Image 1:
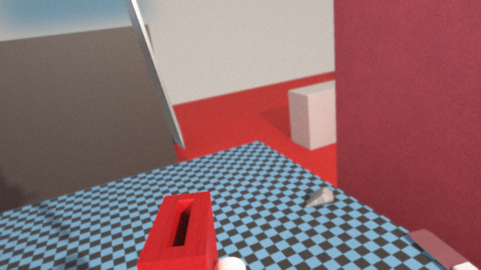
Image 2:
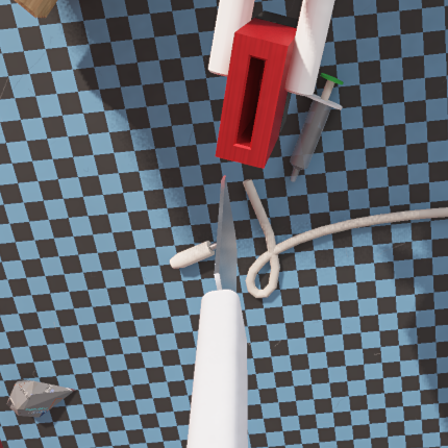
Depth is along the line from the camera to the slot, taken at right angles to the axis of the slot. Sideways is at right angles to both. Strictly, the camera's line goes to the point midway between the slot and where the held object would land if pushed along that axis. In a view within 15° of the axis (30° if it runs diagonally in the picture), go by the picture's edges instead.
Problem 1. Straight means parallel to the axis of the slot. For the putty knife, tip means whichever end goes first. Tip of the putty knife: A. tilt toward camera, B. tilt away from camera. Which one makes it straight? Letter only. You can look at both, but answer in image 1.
B

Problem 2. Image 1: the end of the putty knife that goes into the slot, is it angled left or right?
right

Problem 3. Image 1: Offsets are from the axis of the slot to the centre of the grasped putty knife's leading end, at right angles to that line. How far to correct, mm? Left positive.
3.3 mm

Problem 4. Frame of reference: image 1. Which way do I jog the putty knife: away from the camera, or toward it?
toward

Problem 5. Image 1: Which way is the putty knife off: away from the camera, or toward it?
away

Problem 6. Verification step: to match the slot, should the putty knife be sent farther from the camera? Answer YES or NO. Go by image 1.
NO
